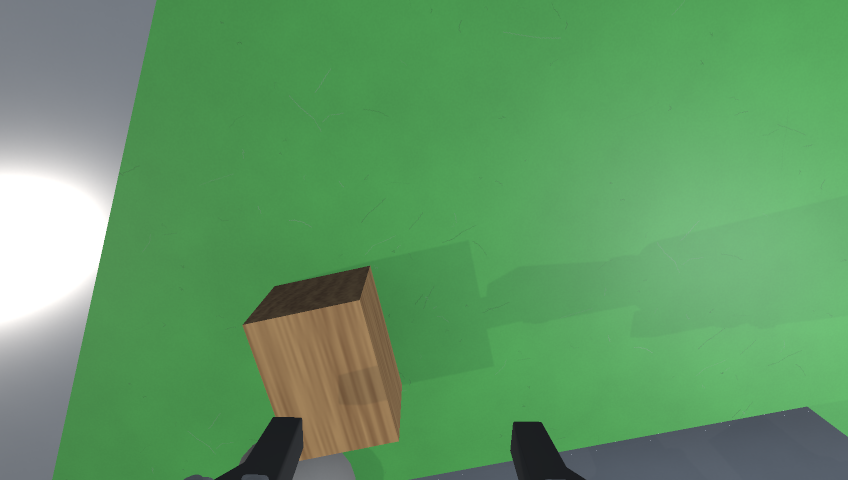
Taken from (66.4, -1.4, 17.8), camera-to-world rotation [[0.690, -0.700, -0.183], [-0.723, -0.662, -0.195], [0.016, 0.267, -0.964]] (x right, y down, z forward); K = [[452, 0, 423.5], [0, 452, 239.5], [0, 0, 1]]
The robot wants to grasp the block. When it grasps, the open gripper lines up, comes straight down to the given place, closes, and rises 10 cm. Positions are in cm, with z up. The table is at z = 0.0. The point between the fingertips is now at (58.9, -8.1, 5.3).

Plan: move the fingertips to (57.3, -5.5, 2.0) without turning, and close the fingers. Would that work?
Yes.
